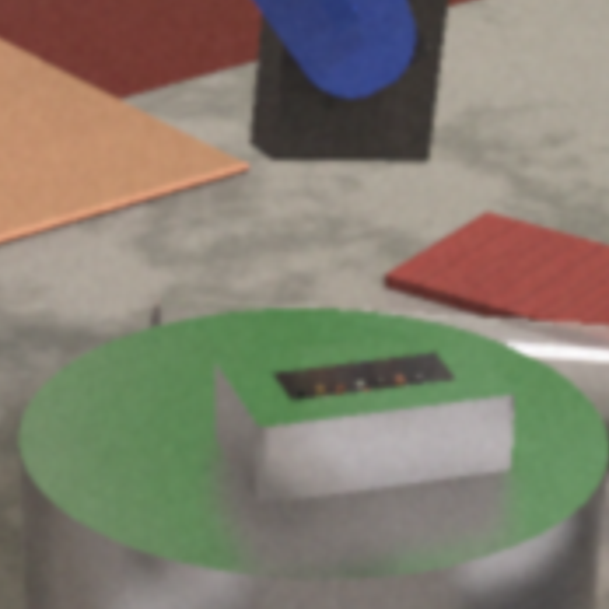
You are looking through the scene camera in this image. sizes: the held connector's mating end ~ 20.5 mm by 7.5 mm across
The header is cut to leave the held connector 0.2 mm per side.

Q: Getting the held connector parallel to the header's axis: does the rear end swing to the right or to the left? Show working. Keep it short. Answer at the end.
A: Leading end at (339, 154)
10 mm back along its center line: (348, 70)
If it were straight, that would be at (341, 73)
The difference has a component of 6.9 px to the right
At about 8.43 px/mm, that's 6.9 / 8.43 = 0.8 mm
Its rear end leans asin(0.8 / 10) = 5° that way, so its leading end points to the left
Answer: Left
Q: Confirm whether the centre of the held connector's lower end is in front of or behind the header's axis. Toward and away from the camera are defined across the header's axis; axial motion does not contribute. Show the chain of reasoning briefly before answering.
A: Leading end at (339, 154), header at (364, 376)
Gap along the axis ≈ 20.7 mm
Pushed straight in, it lands at (334, 312)
Its miss has a component of 62.6 px away from the viewer
Scale that way ≈ 3.57 px/mm
Offset = 62.6 / 3.57 = 17.5 mm
Answer: Behind
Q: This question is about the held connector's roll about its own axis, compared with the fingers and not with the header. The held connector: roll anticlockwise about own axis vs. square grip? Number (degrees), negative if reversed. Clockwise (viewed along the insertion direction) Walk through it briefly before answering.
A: Across its leading end, its midline runs from (260, 153) to (416, 154)
Square in the fingers, that would run from (254, 146) to (423, 162)
So it's rolled about 20° anticlockwise
Answer: 20
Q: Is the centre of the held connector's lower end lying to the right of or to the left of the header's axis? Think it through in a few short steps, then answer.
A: Leading end at (339, 154), header at (364, 376)
Gap along the axis ≈ 20.7 mm
Pushed straight in, it lands at (334, 312)
Its miss has a component of 31.2 px to the left
Scale that way ≈ 8.22 px/mm
Offset = 31.2 / 8.22 = 3.8 mm
Answer: Left
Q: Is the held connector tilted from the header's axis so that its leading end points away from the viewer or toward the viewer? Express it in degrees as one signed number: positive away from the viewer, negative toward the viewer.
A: -8
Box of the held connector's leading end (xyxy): [248, 145, 429, 162]
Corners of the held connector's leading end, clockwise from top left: (248, 145), (404, 146), (429, 162), (271, 162)
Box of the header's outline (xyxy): [271, 352, 457, 401]
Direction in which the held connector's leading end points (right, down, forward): [-0.10, 0.89, 0.44]
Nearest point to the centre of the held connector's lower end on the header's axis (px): (369, 213)
